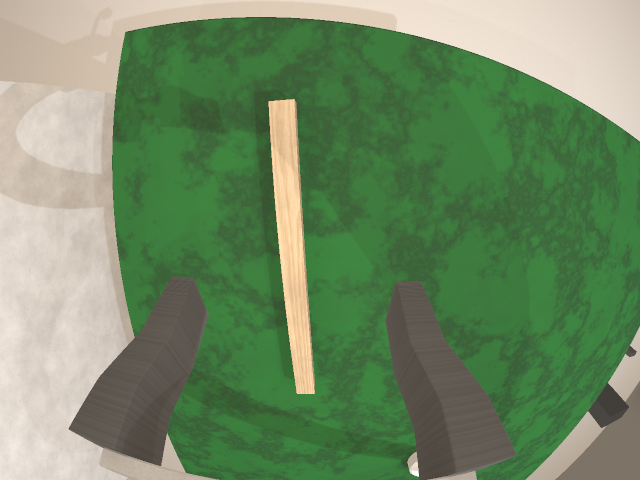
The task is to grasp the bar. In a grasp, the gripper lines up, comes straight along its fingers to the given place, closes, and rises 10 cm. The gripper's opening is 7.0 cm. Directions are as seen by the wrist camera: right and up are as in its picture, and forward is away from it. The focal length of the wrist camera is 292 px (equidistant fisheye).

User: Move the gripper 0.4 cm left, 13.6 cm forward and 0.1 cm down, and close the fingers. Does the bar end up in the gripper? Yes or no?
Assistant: Yes

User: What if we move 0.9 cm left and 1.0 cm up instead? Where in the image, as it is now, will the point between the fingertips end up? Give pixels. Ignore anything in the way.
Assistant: [268, 273]

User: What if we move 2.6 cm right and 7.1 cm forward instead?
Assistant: [347, 277]

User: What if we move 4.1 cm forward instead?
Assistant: [301, 284]

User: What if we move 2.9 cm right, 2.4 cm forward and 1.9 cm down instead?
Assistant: [362, 331]
